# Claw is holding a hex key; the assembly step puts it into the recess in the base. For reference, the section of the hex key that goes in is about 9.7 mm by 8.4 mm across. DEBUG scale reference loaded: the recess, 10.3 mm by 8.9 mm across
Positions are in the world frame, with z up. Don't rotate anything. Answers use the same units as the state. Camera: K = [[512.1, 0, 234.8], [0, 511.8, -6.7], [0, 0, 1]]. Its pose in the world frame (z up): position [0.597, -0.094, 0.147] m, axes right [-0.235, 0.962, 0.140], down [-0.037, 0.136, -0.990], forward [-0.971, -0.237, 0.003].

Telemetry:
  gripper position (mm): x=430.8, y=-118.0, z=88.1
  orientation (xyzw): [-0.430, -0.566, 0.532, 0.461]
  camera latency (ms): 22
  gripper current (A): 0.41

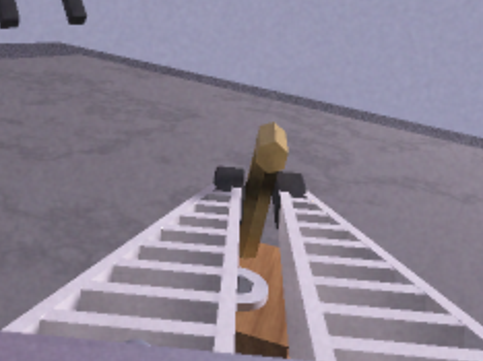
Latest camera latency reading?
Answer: 22 ms
